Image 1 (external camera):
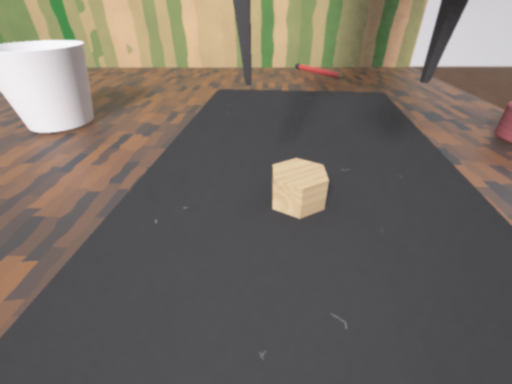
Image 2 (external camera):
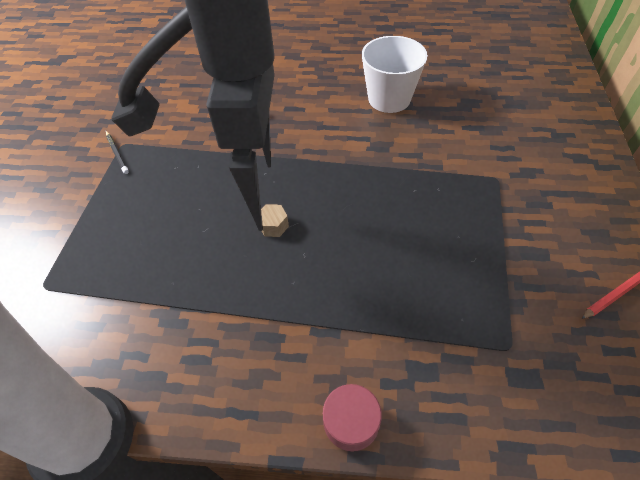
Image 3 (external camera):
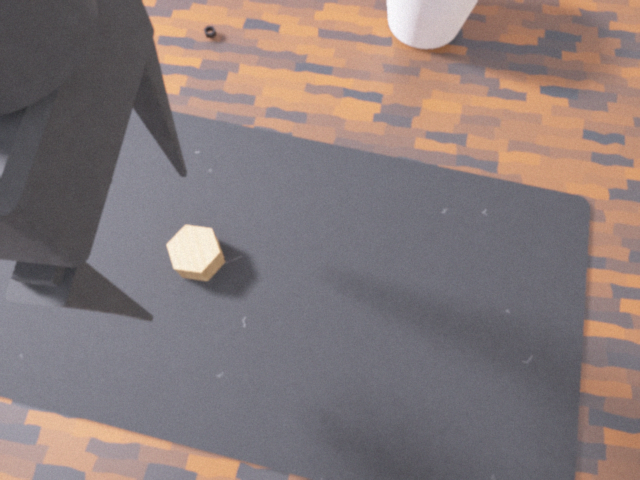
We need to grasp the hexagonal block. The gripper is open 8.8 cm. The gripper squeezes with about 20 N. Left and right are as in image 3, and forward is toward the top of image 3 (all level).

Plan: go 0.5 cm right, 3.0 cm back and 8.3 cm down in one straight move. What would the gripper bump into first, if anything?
The hexagonal block
